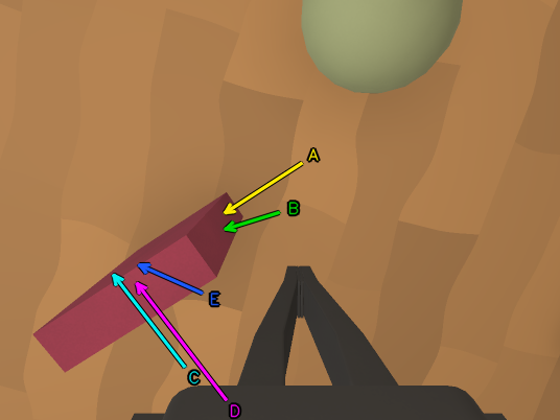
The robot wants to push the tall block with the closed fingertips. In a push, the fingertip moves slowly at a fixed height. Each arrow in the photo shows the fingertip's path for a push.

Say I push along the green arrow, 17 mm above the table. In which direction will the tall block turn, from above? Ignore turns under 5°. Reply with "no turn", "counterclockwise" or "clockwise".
no turn
